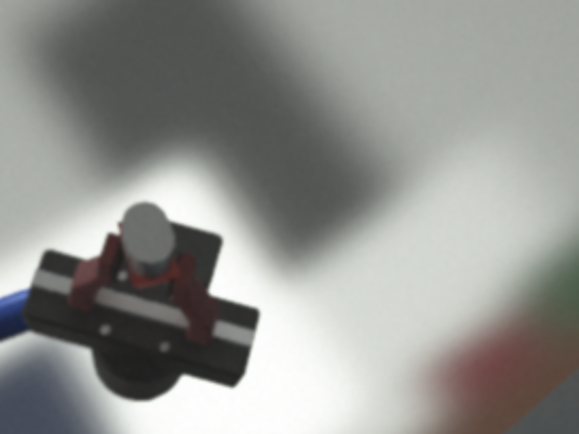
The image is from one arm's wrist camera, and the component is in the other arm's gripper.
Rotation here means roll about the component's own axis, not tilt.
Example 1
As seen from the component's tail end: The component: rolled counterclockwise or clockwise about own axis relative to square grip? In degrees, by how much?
clockwise, 30°
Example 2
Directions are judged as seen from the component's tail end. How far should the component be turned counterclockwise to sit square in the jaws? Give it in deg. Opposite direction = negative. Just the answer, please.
+30
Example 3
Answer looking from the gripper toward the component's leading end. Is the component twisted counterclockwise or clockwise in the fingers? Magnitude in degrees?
clockwise, 30°
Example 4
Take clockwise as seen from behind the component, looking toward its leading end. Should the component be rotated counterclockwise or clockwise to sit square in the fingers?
counterclockwise
